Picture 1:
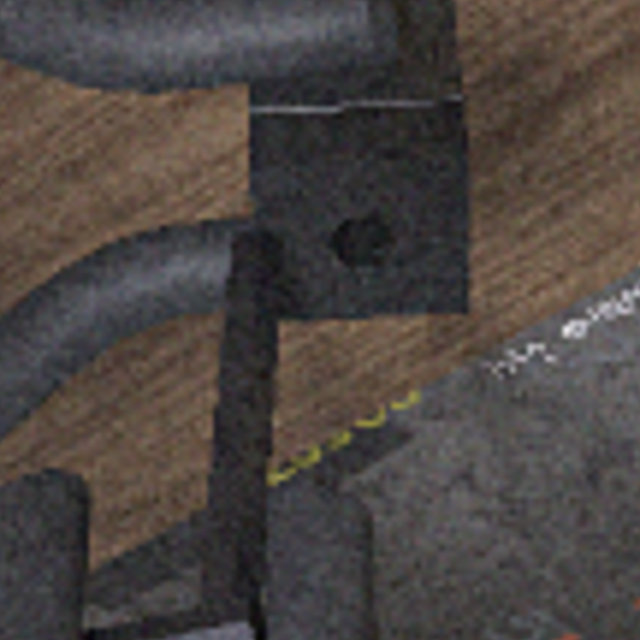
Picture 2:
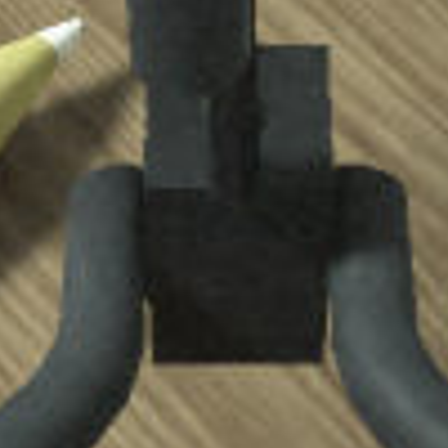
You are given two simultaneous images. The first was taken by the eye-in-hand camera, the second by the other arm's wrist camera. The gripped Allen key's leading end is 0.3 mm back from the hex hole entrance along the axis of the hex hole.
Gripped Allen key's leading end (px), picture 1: (256, 247)
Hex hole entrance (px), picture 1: (362, 242)
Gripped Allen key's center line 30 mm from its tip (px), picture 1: (233, 540)
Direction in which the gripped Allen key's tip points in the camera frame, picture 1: [0.07, -0.69, 0.72]
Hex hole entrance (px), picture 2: (238, 114)
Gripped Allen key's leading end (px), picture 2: (234, 185)
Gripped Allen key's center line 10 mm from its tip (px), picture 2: (230, 101)
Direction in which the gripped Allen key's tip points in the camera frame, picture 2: [0.03, 0.63, 0.78]
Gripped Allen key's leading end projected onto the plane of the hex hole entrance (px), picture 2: (234, 187)
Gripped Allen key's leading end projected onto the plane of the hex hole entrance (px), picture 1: (256, 245)
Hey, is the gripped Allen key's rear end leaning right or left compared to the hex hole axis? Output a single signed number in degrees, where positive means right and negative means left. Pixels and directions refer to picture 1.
-3
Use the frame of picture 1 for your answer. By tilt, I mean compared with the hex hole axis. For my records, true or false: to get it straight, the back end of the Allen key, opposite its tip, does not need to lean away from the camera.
False
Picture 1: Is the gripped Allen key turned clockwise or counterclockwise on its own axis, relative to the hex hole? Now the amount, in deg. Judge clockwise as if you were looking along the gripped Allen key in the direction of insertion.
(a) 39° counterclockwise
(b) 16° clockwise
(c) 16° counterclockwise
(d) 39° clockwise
c
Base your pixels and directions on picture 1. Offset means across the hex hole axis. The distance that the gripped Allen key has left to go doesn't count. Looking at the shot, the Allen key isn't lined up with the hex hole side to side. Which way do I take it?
Right
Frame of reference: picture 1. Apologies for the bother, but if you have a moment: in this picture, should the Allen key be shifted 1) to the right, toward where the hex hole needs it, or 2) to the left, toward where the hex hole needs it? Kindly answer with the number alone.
1
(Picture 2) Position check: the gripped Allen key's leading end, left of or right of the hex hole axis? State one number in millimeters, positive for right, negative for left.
0
